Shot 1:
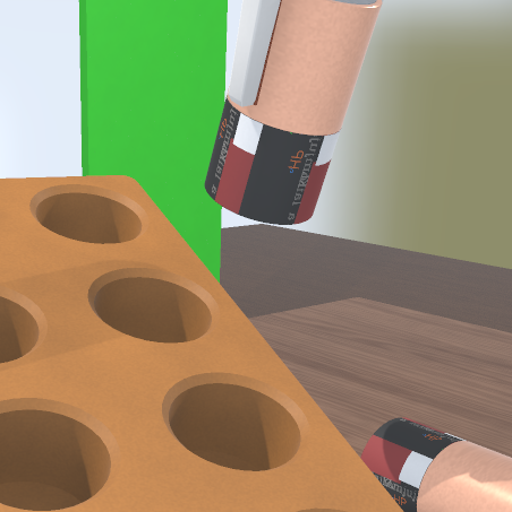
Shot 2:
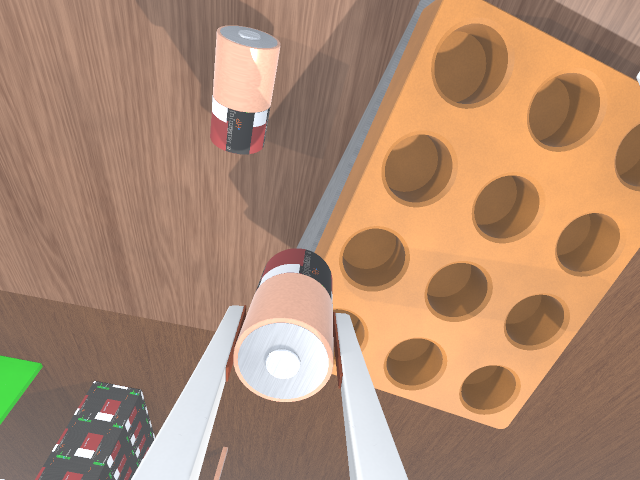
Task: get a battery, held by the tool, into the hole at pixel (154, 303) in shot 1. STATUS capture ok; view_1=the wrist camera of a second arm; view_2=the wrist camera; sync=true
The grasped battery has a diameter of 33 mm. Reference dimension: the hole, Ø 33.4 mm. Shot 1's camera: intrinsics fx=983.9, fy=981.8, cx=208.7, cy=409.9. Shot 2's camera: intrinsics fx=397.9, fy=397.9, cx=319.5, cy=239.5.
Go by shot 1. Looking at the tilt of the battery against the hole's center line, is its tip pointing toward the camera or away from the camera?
Toward
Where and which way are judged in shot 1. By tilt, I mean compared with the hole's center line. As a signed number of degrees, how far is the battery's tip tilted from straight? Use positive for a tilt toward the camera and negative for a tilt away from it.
+2°
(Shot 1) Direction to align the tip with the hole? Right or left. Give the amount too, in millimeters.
Left, 22.3 mm
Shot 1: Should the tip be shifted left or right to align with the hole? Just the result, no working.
Left
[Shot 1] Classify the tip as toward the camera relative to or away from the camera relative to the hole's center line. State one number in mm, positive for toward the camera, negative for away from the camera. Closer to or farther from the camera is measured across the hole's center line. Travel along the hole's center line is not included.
-33.1
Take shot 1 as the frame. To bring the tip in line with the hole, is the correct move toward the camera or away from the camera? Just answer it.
Toward
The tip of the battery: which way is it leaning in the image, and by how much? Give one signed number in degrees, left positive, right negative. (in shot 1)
2°
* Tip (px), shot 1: (259, 198)
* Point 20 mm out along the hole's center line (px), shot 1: (167, 241)
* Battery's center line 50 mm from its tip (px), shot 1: (308, 26)
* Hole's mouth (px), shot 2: (374, 259)
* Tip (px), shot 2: (297, 280)
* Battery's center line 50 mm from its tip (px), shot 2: (286, 342)
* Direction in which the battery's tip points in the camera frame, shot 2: [0.02, -0.34, 0.94]
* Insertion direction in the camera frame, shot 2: [-0.03, -0.34, 0.94]
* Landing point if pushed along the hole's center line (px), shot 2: (298, 261)
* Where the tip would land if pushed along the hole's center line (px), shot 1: (242, 264)
